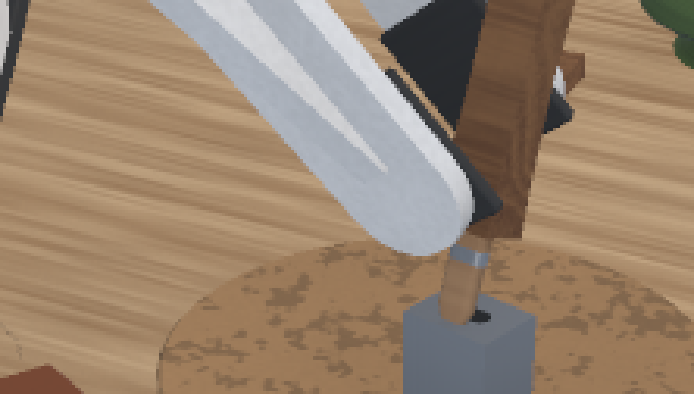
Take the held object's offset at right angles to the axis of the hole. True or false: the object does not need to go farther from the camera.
False

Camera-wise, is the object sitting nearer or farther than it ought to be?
nearer

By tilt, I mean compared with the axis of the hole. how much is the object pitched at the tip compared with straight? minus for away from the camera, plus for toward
+17.2°

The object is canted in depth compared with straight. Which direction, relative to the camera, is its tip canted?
Toward the camera

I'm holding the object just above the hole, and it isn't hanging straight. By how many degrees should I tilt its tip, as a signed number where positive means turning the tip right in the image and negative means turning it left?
12.0°

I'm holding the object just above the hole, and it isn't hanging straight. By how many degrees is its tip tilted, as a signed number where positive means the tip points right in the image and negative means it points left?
-12.0°

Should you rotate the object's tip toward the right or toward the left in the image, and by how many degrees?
Toward the right, 12.0°

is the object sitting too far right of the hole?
no
